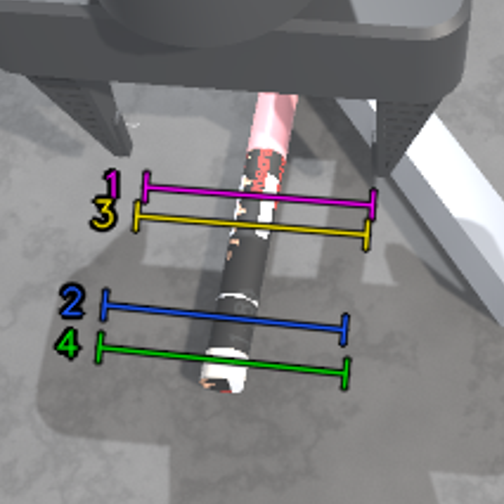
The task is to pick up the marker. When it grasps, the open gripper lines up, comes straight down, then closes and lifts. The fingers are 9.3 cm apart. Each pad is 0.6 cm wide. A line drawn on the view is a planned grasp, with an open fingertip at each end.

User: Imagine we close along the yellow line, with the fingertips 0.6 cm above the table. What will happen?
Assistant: It's held firmly, and lifts cleanly.
